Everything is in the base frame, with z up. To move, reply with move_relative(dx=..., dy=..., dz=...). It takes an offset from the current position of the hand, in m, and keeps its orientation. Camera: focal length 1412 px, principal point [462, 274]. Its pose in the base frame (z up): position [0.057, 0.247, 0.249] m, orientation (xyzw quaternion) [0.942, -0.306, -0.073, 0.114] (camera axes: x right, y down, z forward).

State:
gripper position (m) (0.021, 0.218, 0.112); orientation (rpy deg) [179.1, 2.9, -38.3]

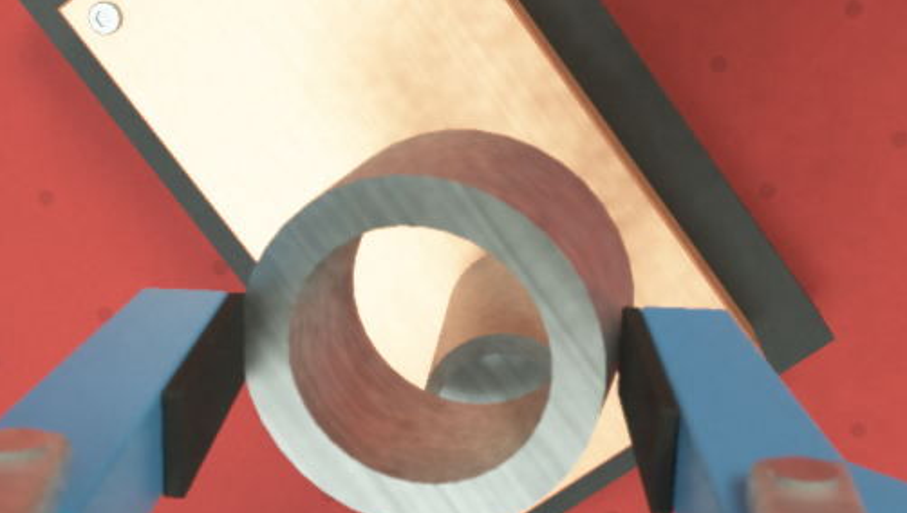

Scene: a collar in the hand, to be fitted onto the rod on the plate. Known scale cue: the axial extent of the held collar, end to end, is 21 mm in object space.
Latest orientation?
[179.1, 2.9, -38.3]

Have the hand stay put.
move_relative(dx=0.000, dy=0.000, dz=0.000)
